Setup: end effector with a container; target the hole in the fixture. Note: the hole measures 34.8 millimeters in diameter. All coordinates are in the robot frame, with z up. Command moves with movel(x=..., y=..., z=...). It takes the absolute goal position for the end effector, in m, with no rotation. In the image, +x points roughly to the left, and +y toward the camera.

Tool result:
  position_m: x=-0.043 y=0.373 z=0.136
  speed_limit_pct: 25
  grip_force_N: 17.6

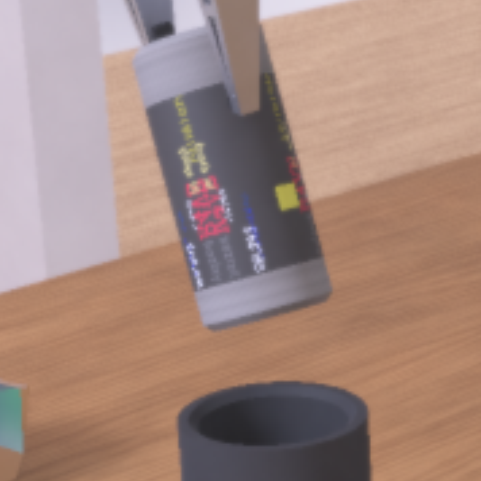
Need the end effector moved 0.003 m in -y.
movel(x=-0.043, y=0.370, z=0.136)
